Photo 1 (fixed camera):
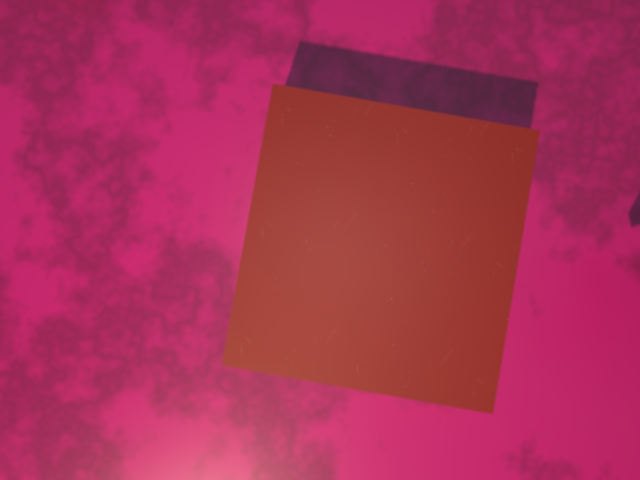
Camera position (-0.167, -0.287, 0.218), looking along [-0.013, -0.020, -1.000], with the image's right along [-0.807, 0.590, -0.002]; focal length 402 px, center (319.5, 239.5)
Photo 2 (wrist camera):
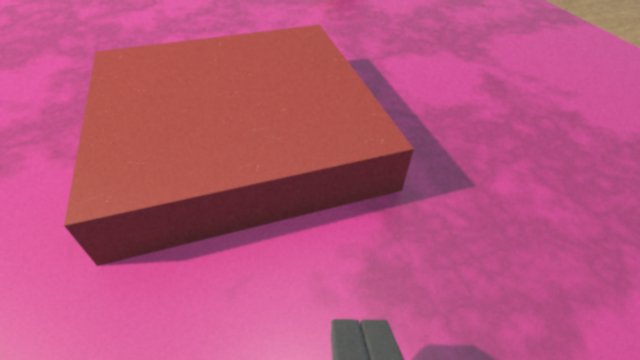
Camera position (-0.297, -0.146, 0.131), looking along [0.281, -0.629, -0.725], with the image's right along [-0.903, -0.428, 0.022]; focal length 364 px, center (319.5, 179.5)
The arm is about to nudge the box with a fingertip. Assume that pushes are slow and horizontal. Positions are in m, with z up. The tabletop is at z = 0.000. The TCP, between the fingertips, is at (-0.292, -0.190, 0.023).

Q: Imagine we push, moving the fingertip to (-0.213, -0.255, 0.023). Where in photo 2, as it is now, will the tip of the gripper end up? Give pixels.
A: (252, 129)

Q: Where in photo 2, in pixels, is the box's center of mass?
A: (235, 115)

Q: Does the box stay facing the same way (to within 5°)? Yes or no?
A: Yes

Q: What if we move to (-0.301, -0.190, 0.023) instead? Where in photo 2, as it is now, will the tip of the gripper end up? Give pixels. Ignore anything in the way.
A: (388, 344)
